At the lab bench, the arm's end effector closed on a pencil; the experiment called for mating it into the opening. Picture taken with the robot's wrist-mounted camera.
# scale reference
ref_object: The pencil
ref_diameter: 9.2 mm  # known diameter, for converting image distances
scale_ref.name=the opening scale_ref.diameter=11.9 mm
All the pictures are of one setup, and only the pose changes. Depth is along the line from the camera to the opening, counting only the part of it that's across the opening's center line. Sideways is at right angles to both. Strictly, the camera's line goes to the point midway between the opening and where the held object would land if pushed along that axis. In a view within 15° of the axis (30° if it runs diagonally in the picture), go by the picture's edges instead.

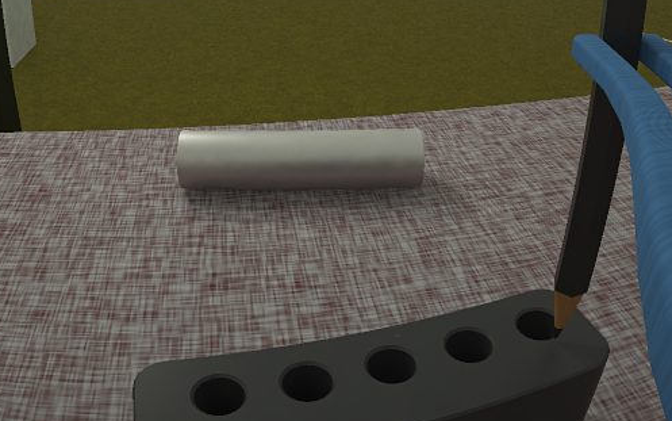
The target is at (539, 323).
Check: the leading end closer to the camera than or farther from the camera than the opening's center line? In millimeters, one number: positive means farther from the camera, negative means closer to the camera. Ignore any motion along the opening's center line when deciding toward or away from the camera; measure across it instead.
-5.6
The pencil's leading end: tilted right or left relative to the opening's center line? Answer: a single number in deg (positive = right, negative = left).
-0.3
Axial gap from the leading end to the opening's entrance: 1.3 mm

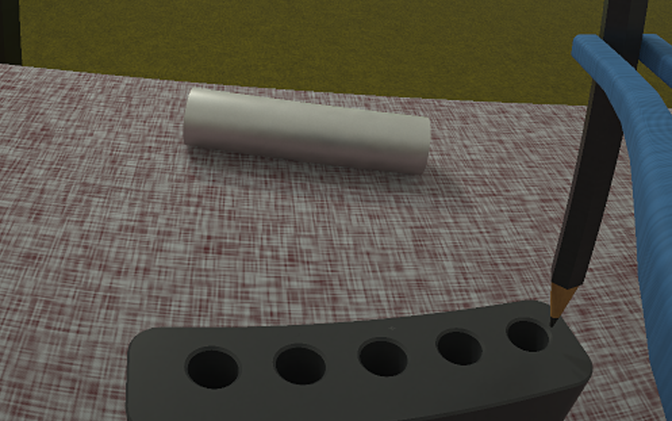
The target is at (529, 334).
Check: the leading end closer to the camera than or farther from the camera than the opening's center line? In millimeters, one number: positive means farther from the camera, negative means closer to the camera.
-1.9
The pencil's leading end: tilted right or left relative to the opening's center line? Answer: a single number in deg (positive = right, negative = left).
+6.1
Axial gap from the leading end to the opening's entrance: 7.4 mm

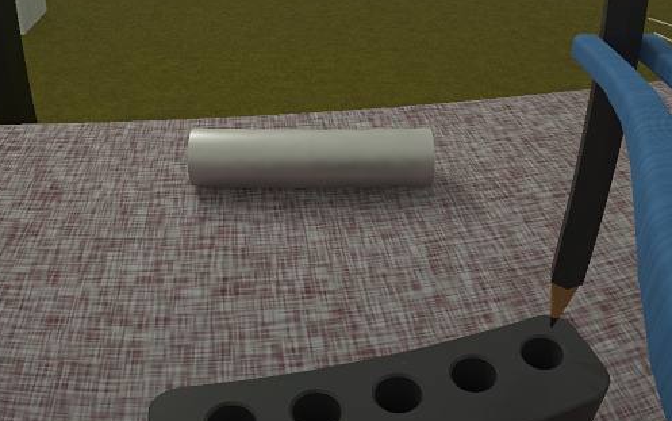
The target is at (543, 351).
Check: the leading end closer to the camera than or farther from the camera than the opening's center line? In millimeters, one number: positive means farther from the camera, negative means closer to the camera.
0.0
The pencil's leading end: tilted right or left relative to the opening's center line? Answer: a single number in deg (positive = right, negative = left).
0.0
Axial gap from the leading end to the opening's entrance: 10.4 mm

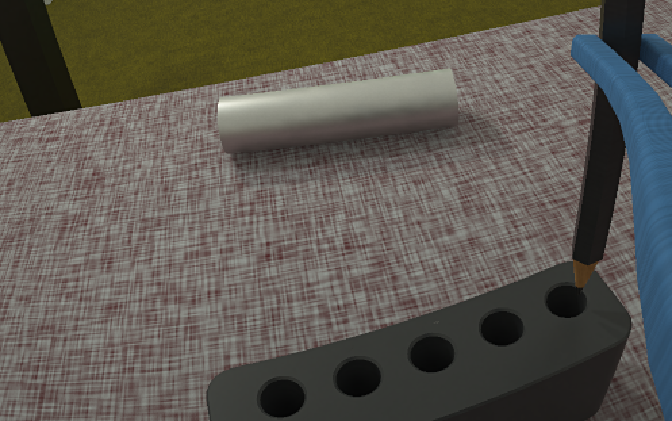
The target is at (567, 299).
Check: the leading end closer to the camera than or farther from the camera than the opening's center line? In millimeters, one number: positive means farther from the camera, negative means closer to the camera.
-1.8
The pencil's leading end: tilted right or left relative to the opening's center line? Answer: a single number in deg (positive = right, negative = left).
0.0
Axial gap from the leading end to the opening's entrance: 5.9 mm
